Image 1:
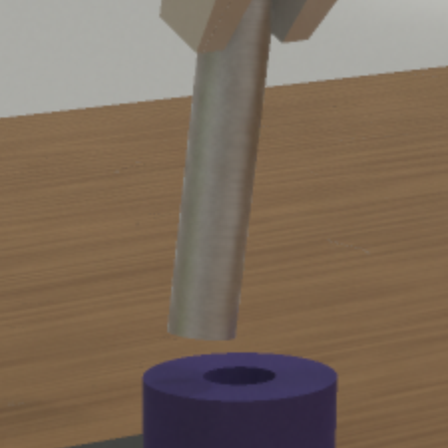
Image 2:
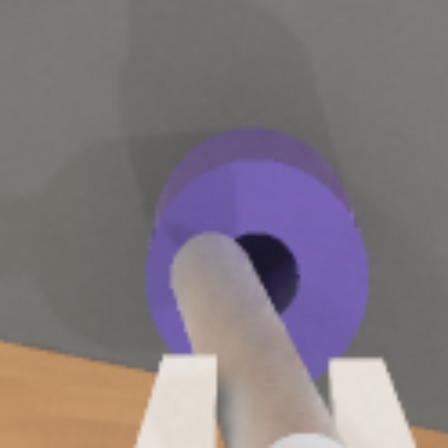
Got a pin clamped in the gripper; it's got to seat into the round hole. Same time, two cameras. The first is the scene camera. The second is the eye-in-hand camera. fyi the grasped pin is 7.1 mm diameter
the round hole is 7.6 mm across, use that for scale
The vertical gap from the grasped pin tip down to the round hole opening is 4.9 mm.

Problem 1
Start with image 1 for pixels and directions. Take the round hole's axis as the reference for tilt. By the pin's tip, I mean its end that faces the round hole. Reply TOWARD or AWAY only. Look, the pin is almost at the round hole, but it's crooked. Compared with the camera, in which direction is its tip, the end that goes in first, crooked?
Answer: TOWARD
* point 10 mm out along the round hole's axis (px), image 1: (240, 281)
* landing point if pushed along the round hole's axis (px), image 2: (211, 260)

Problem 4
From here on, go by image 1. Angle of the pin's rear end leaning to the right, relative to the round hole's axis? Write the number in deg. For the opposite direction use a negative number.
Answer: +6

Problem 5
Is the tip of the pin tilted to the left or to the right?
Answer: The tip is tilted to the left.
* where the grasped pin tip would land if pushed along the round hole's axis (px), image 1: (201, 380)
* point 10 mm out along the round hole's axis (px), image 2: (259, 308)
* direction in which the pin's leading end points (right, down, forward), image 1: [-0.07, 0.96, 0.29]
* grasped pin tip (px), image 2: (210, 275)
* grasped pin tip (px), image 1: (201, 334)

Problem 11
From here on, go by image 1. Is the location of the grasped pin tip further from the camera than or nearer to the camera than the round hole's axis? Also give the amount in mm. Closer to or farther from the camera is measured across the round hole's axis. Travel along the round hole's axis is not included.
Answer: 2 mm nearer
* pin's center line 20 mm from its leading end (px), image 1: (223, 137)
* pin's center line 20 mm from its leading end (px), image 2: (243, 351)
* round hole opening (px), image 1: (239, 375)
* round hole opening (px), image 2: (257, 276)
